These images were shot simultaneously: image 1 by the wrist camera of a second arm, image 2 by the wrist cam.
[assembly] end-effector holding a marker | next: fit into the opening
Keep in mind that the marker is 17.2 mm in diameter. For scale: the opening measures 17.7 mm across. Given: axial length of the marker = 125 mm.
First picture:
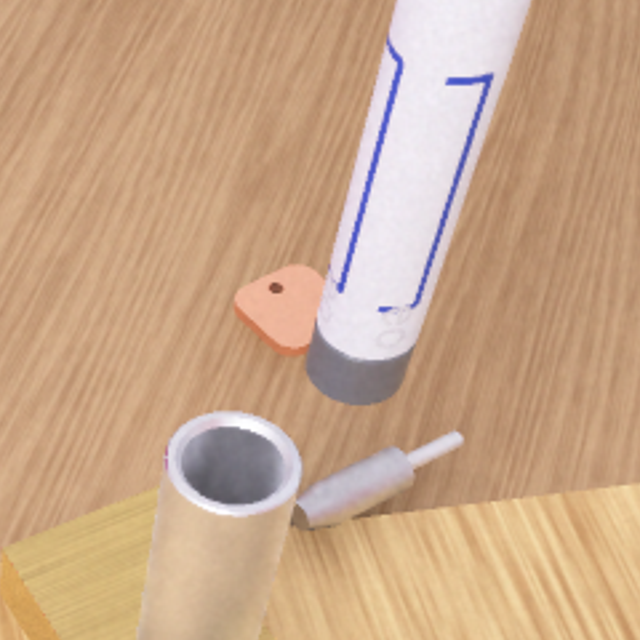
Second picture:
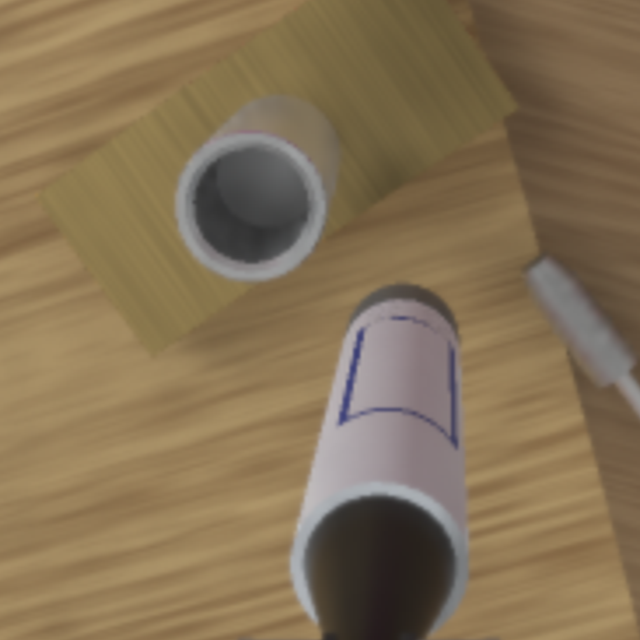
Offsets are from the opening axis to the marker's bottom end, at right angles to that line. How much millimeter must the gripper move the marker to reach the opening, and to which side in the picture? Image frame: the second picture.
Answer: 23.2 mm to the left
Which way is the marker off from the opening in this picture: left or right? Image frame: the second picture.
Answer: right
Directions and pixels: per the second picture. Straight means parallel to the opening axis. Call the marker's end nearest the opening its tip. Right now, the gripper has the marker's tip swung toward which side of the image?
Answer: Right
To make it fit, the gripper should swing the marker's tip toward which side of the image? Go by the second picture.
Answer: Left
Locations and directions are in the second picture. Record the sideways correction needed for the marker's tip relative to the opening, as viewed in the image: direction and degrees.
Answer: Left, 2°
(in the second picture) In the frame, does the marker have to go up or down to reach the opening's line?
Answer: It has to go up in the frame.
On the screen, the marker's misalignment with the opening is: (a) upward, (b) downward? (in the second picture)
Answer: (b) downward
